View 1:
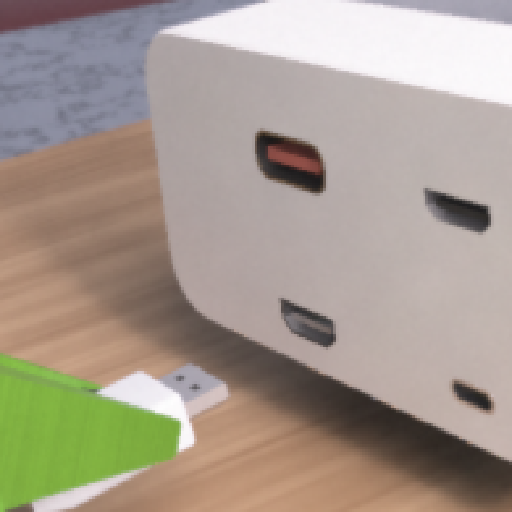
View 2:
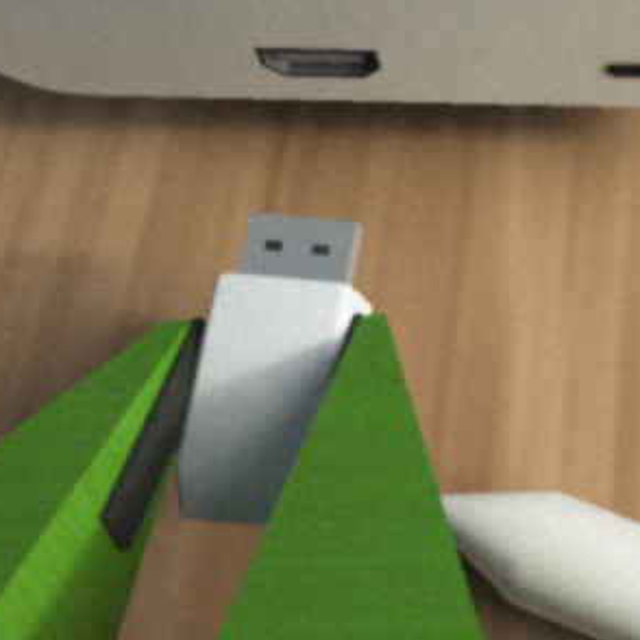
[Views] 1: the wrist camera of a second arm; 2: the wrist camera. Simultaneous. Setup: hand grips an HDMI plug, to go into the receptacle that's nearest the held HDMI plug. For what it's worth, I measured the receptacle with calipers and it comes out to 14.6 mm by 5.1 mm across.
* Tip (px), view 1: (211, 383)
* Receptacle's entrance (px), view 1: (308, 324)
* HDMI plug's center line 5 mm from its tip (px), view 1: (187, 395)
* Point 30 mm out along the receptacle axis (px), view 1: (172, 380)
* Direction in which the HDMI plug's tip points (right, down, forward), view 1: [0.86, -0.39, 0.34]
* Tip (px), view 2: (309, 222)
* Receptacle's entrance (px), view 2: (320, 63)
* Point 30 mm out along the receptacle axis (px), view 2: (295, 264)
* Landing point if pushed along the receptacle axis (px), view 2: (327, 78)
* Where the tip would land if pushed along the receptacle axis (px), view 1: (310, 342)
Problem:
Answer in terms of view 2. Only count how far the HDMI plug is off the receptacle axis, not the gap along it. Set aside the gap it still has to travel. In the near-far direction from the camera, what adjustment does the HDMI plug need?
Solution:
Move it nearer the camera.
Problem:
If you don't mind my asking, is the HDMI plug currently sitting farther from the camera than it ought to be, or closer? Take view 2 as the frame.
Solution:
farther
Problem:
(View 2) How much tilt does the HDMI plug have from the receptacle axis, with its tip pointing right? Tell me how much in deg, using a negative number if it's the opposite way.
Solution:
3.8
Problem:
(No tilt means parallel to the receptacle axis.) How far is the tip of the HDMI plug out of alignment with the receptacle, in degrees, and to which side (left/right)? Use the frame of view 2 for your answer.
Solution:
3.8 degrees, right
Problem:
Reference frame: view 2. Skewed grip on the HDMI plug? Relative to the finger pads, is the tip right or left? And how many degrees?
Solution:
7.3 deg right
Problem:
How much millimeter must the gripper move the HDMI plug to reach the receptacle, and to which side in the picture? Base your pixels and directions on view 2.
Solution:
1.1 mm to the left
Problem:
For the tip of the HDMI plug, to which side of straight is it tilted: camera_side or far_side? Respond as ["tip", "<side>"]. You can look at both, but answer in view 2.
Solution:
["tip", "camera_side"]
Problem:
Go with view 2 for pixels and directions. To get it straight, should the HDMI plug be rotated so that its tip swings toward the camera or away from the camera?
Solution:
Away from the camera
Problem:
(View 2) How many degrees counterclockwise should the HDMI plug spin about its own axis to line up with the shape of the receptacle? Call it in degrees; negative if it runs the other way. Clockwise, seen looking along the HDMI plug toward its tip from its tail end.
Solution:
-5.7
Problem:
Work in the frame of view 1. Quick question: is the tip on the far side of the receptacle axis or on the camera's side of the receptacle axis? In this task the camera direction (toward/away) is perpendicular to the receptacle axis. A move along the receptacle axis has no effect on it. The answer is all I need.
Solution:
Far side
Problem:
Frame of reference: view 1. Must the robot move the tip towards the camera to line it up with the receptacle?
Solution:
Yes
